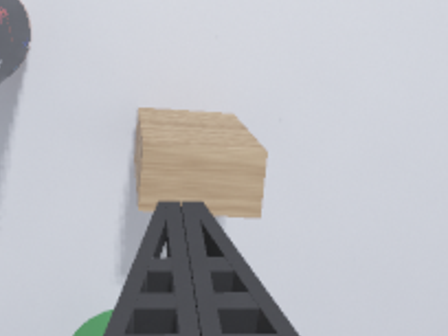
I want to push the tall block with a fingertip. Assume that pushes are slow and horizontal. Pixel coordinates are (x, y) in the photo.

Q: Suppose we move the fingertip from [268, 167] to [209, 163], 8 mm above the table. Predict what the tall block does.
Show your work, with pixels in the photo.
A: In the photo, it goes mostly left.
The center of mass is at [191, 156]. Projected to the push's height, it's at [185, 140].
The push's line passes below the center of mass.
Pushing left, below the center of mass, turns it clockwise.
Answer: It slides, and turns clockwise by about 20° (seen from above).
